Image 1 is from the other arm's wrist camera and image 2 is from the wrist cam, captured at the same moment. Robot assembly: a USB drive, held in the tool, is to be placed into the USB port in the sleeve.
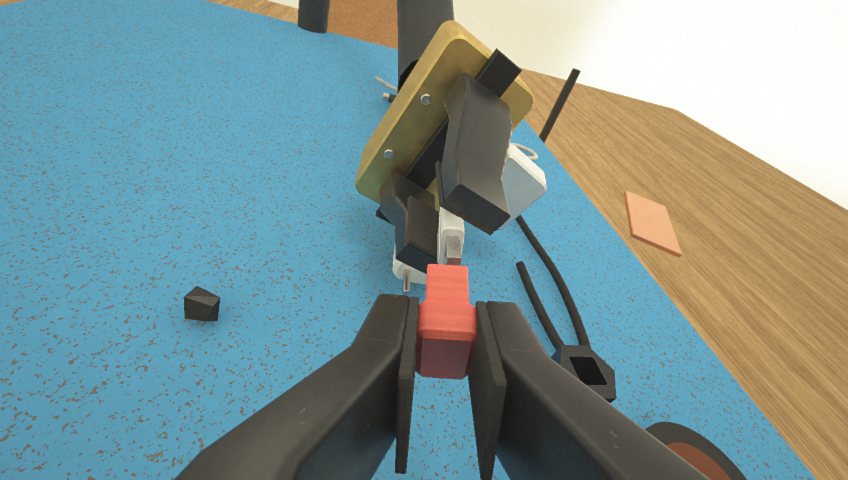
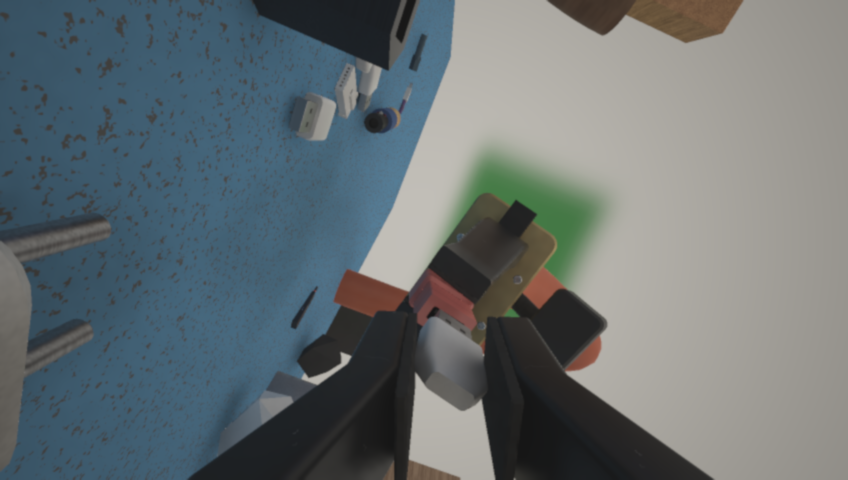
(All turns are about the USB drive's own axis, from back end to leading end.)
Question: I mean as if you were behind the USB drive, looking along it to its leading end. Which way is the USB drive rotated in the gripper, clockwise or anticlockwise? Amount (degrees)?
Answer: Clockwise, 32°
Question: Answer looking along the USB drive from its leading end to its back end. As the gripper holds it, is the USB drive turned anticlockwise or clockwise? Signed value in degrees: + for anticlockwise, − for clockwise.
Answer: +32
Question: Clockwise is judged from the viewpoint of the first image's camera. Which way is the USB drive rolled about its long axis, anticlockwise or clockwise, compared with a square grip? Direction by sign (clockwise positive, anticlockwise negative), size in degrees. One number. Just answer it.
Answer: -32
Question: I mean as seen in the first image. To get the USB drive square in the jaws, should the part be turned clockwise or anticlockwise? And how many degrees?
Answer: Clockwise, 32°
